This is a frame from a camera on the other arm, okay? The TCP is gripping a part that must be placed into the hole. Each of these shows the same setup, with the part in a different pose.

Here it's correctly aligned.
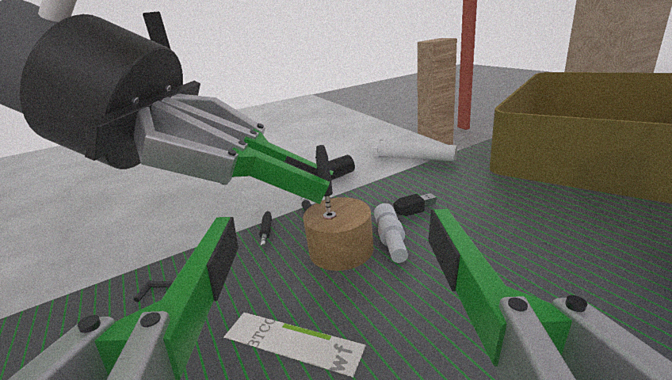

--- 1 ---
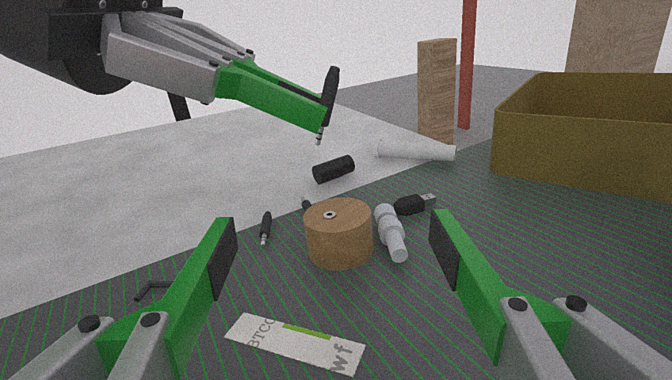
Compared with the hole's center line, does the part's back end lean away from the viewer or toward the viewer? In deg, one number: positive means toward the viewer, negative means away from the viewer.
11

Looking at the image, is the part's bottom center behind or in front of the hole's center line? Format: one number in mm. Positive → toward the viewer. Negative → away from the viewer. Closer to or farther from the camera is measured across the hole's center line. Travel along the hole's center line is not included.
4.7

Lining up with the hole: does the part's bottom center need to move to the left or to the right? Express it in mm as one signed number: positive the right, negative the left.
1.7

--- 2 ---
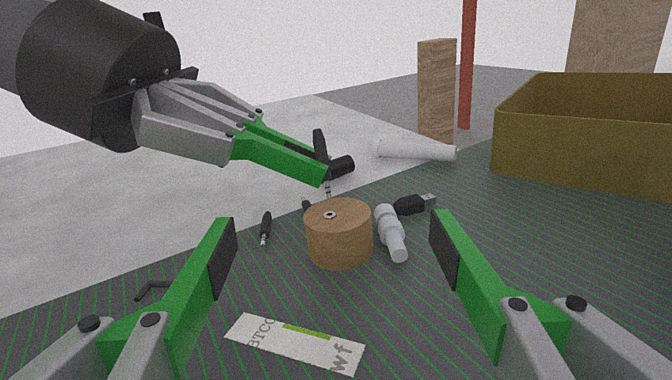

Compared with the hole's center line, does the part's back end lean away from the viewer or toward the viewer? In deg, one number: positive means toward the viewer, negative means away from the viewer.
-2

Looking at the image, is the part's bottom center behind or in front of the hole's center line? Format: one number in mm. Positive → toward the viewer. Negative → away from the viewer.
-1.8

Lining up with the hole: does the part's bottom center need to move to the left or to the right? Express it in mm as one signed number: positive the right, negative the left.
-1.2

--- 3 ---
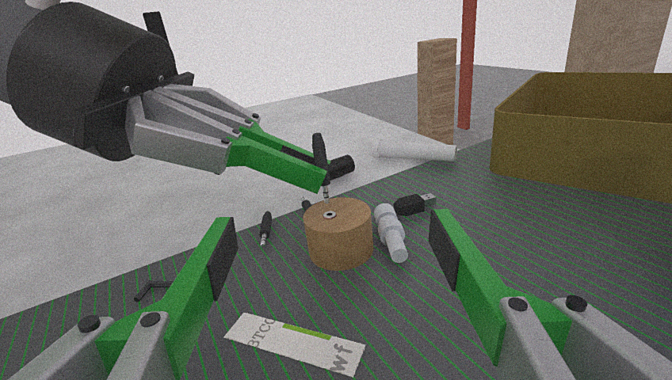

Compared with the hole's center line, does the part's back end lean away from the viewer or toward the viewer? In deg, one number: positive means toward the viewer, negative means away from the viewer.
-1

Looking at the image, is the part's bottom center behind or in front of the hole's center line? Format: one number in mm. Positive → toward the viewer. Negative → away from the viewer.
2.9

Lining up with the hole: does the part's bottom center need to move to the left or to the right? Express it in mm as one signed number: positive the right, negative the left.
0.5

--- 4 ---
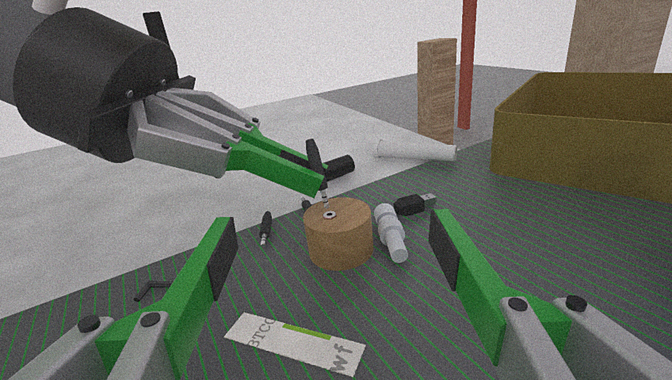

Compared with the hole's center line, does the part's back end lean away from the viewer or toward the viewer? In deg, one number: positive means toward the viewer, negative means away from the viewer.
-8

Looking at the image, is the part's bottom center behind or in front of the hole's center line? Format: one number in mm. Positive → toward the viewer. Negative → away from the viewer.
1.0

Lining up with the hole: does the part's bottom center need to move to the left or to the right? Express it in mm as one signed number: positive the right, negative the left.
1.0

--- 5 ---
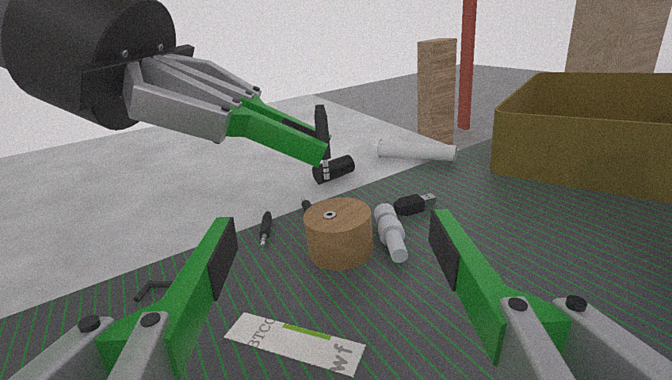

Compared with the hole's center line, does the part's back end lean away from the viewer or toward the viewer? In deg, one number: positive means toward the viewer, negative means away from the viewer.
-5

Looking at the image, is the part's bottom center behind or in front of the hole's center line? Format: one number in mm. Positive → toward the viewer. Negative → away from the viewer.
0.3

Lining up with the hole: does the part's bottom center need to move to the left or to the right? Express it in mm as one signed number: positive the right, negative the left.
-1.4

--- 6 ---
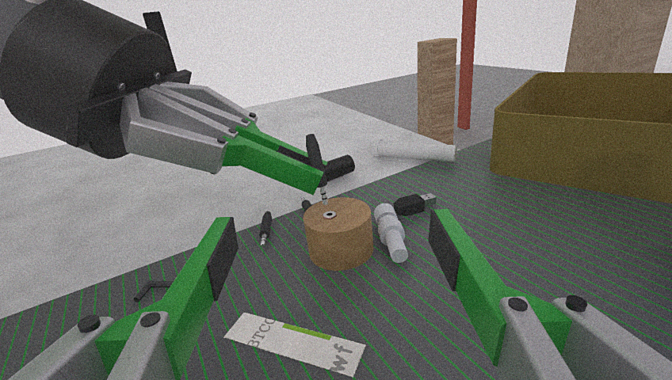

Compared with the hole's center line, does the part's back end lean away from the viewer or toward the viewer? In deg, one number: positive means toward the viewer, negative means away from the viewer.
-3

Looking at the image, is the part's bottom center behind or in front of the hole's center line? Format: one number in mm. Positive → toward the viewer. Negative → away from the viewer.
4.7

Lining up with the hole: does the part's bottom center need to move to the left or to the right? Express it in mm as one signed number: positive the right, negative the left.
1.6

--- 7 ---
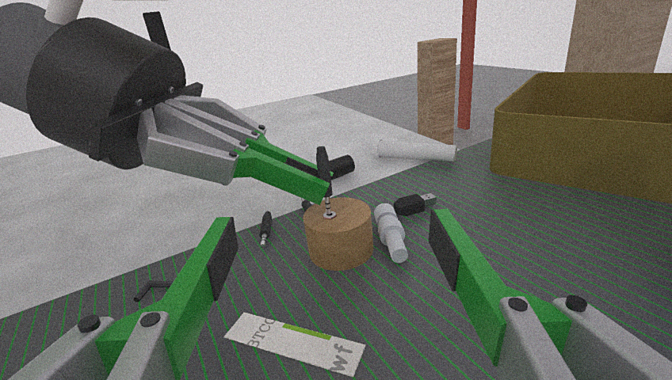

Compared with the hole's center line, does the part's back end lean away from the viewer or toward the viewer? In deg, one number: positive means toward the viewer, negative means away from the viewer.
-2

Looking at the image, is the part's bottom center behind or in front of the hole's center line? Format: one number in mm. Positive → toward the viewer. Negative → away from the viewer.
-1.0

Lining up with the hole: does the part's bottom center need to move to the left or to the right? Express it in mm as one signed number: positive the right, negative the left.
0.3
